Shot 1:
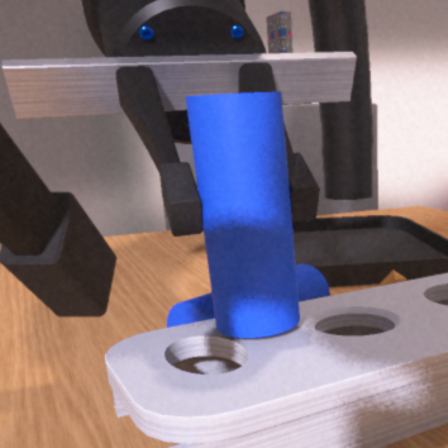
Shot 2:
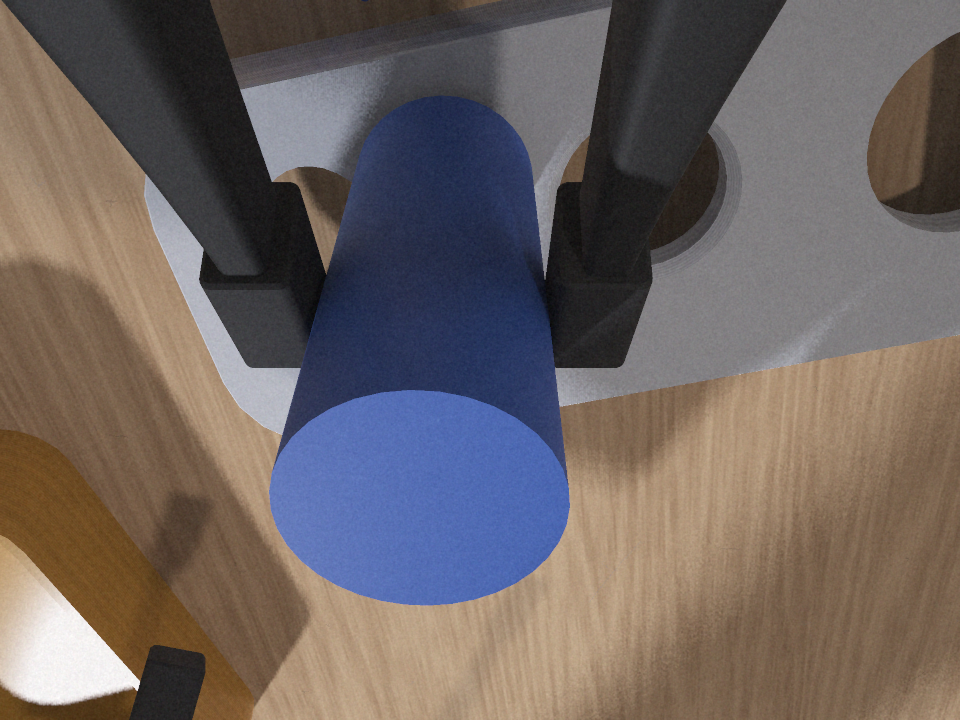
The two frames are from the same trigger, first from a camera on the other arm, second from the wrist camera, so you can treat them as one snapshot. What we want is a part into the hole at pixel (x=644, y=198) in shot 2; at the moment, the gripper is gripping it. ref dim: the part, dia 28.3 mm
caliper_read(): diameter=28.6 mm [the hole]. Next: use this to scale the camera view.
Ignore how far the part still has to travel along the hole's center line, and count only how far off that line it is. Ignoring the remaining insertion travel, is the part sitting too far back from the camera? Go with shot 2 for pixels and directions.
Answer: No.

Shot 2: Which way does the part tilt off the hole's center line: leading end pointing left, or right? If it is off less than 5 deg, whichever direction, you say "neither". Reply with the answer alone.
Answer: neither

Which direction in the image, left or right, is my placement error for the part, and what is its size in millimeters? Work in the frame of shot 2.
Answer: Left, 31.1 mm

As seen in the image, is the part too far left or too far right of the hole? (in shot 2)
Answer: Too far left

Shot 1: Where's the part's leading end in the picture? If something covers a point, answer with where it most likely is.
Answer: (258, 322)

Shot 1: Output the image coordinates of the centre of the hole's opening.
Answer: (354, 320)

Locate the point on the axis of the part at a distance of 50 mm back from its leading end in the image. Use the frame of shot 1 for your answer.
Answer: (242, 172)

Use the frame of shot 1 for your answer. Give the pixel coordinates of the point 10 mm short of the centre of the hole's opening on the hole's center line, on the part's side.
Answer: (354, 293)

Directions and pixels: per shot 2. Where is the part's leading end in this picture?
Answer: (444, 181)

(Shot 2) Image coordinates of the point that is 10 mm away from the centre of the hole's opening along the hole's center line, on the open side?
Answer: (657, 225)

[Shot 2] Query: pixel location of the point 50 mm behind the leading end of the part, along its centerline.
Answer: (431, 365)

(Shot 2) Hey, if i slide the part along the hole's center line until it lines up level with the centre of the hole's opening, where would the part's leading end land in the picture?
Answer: (444, 175)

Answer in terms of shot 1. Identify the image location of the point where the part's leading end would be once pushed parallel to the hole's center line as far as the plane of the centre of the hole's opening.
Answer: (259, 329)
